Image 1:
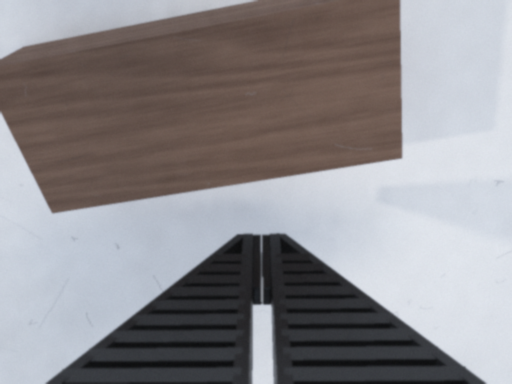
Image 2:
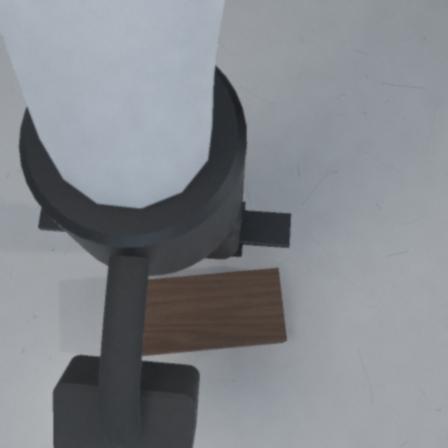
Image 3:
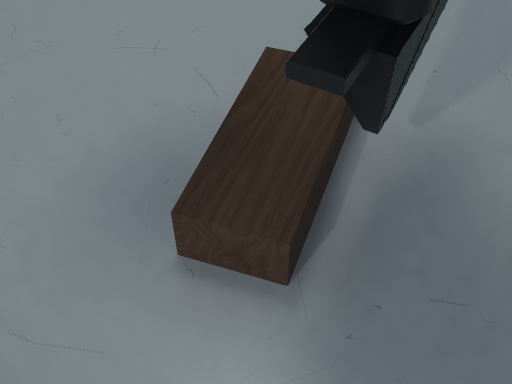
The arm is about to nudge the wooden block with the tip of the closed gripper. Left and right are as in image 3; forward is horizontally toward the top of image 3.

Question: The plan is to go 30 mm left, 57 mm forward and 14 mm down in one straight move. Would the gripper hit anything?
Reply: Yes.
